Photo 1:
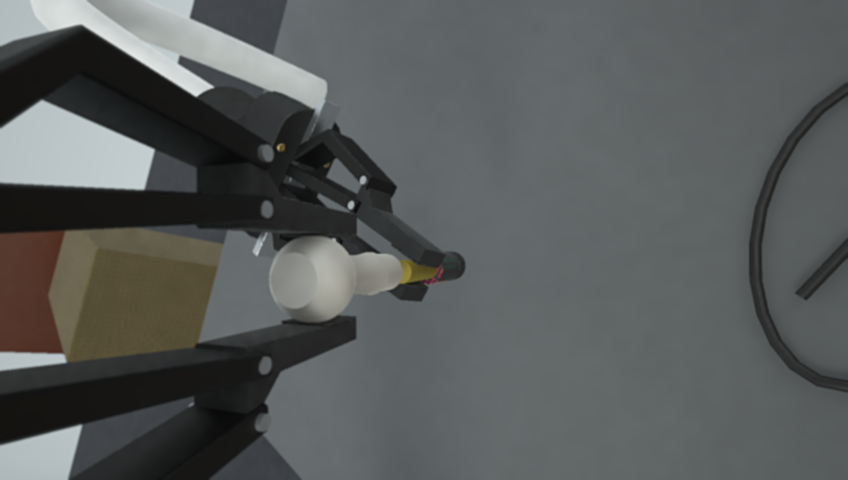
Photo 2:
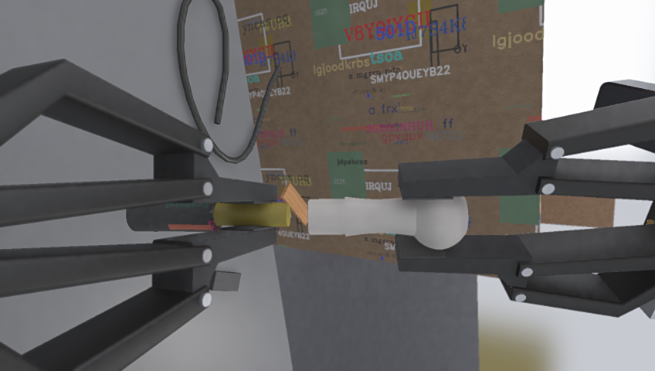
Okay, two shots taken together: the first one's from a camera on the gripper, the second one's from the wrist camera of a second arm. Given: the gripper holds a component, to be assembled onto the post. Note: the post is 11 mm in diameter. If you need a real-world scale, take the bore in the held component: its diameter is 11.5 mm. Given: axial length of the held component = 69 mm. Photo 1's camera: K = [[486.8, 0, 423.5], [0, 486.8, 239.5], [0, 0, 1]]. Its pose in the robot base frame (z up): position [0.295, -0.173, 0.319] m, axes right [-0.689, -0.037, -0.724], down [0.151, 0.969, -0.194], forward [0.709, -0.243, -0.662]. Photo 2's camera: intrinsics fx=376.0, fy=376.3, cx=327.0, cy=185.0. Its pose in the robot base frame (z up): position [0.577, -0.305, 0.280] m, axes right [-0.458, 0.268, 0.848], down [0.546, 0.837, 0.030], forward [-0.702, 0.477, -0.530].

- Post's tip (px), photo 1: [400, 271]
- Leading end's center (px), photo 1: [386, 271]
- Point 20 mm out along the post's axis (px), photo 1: [381, 274]
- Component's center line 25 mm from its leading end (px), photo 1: [359, 274]
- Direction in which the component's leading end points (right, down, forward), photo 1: [0.36, 0.02, 0.93]
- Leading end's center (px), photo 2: [309, 216]
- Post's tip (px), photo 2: [288, 214]
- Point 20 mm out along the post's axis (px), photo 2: [330, 215]
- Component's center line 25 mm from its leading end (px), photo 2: [363, 216]
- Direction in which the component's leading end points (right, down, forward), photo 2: [-1.00, 0.02, 0.07]
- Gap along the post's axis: 10.2 mm
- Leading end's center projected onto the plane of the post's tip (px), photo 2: [287, 216]
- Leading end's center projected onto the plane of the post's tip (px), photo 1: [396, 270]

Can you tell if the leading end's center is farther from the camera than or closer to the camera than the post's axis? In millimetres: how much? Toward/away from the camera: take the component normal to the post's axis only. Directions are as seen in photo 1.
2.4 mm farther

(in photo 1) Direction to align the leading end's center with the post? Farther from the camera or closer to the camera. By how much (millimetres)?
2.4 mm closer

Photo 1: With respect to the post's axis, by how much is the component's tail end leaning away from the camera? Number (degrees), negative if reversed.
-1

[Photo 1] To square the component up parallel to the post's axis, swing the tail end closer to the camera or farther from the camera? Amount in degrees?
1° farther

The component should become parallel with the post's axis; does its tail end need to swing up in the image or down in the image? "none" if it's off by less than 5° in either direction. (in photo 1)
none
